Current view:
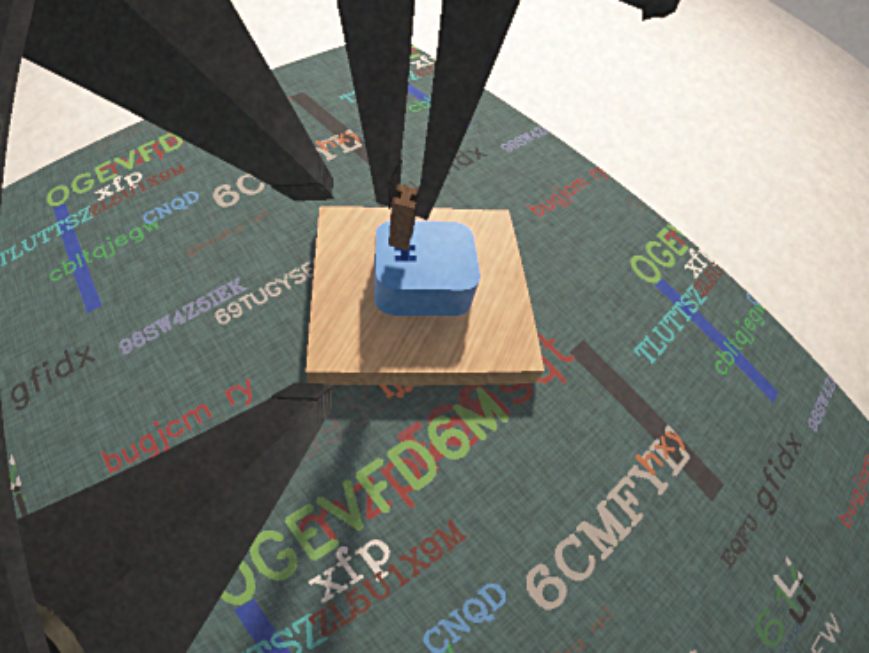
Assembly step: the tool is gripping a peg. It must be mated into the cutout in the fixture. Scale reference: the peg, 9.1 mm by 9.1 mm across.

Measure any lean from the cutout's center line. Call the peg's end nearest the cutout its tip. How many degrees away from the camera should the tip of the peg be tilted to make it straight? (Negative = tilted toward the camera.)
-11°
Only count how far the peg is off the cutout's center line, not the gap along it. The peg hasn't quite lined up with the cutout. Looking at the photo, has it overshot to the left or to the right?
It has overshot to the left.
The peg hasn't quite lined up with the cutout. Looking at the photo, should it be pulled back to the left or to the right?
It should be pulled back to the right.
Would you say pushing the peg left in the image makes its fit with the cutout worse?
Yes
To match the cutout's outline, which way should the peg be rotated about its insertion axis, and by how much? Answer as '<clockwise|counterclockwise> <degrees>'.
counterclockwise 16
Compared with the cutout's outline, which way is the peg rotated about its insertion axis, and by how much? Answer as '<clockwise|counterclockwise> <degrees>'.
clockwise 16
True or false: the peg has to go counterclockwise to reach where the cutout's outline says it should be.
True.
